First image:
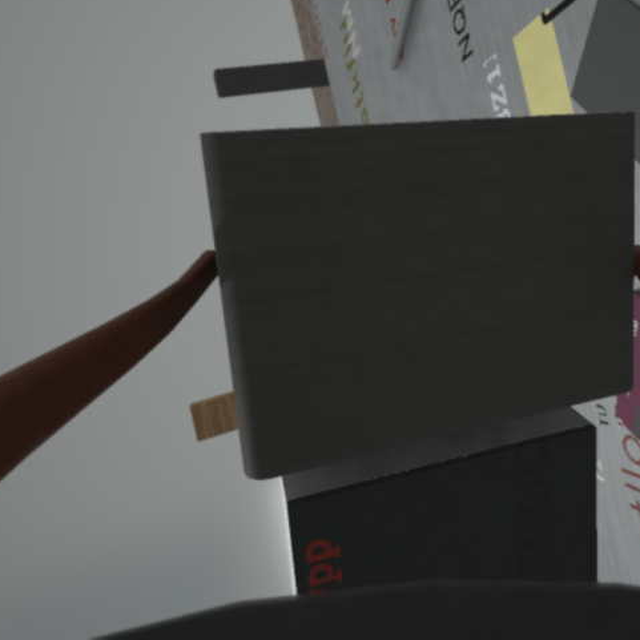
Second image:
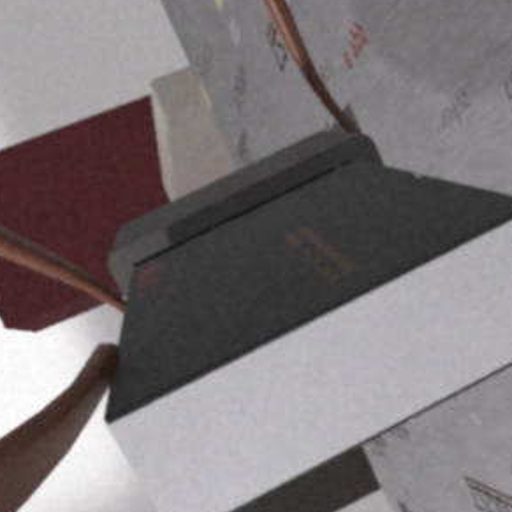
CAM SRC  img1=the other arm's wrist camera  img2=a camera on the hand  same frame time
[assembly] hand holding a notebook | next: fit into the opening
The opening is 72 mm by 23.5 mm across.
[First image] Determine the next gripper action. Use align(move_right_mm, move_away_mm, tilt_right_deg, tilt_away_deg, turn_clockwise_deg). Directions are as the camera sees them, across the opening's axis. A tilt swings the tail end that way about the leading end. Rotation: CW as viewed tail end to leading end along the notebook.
align(-0.1, 0.5, 0, 0, 0)
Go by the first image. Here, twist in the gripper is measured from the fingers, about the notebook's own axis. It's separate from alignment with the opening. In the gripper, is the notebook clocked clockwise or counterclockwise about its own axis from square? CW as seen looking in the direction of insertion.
Counterclockwise
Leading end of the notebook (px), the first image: (439, 436)
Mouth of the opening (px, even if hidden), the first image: (436, 398)
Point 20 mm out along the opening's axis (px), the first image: (441, 477)
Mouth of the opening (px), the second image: (262, 244)
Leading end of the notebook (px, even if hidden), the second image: (264, 248)
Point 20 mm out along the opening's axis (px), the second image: (270, 255)
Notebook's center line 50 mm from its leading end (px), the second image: (289, 281)
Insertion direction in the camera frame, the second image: [-0.24, -0.22, 0.95]
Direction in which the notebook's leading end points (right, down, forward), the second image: [-0.24, -0.22, 0.95]
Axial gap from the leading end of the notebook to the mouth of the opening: 0.93 cm
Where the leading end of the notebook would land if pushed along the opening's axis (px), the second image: (261, 243)
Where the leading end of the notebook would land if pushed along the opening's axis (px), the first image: (436, 399)
